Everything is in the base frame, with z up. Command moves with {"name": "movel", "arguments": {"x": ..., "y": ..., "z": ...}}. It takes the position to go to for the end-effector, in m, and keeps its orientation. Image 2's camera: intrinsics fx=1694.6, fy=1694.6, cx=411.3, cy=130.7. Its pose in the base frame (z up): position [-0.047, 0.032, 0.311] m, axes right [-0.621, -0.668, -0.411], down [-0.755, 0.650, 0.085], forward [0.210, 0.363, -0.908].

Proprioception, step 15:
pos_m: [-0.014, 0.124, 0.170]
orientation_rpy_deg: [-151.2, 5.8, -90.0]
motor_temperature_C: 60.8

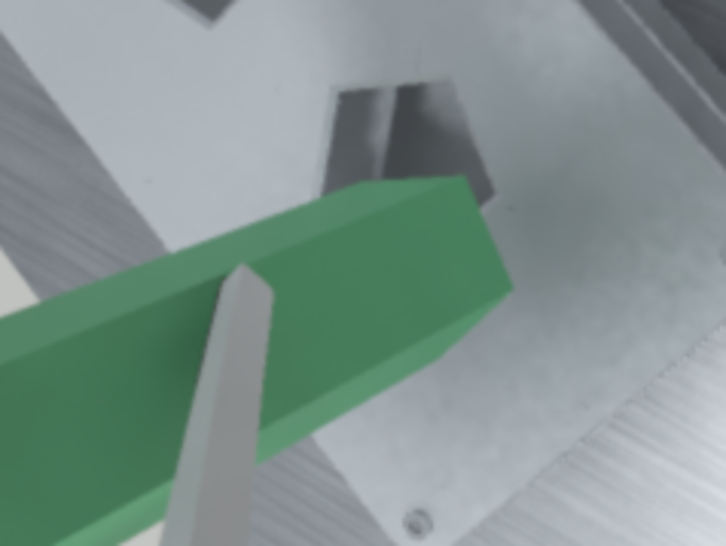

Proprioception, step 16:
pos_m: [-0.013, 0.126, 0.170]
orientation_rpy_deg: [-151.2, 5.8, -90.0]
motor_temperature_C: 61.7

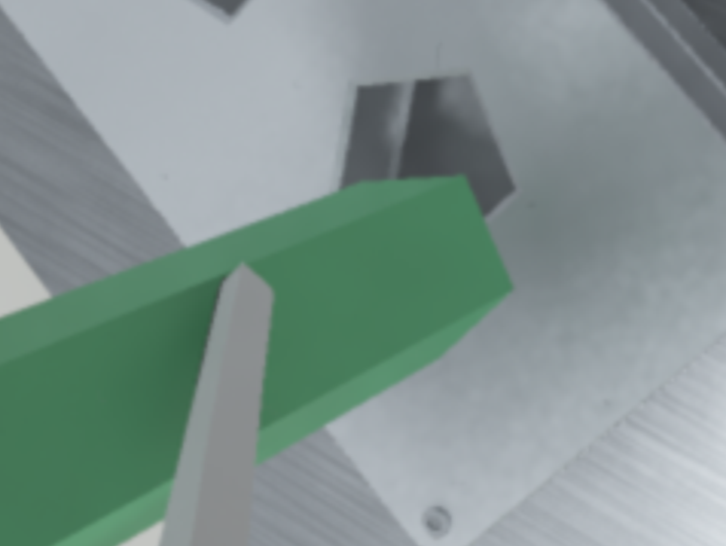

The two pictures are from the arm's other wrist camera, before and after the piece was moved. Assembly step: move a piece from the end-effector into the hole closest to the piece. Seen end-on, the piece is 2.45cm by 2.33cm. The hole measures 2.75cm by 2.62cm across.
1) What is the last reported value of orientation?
[-151.2, 5.8, -90.0]
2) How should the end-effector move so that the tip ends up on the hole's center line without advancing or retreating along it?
{"name": "movel", "arguments": {"x": 0.001, "y": 0.127, "z": 0.170}}
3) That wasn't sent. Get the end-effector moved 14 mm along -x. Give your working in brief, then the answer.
Now at [-0.013, 0.126, 0.170]
Move by [-0.014, 0.000, 0.000]
x: -0.013 - 0.014 = -0.027
y: 0.126 + 0.000 = 0.126
z: 0.170 + 0.000 = 0.170
So: {"name": "movel", "arguments": {"x": -0.027, "y": 0.126, "z": 0.170}}
